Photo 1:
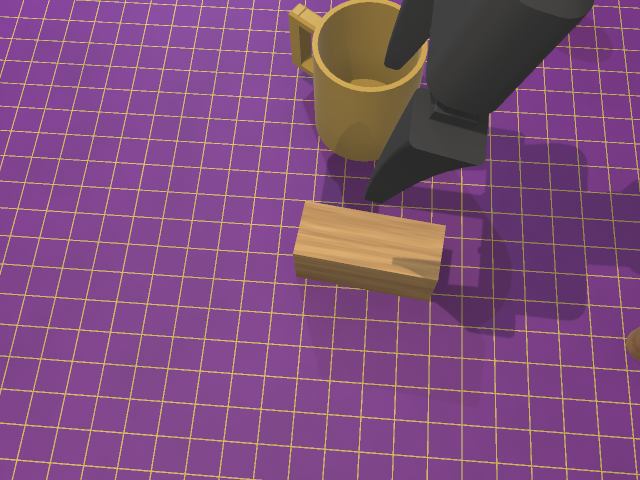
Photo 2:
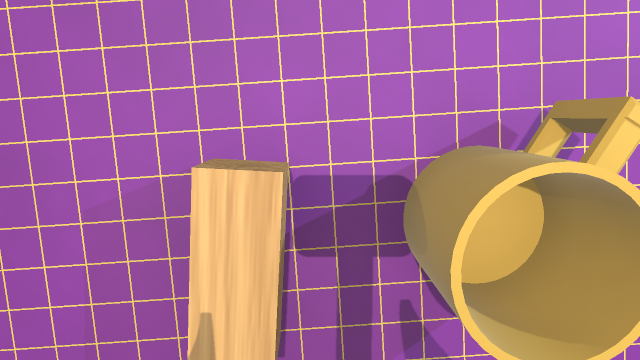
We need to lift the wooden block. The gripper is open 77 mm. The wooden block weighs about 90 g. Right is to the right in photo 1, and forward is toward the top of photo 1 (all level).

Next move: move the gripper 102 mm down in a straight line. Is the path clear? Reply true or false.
false
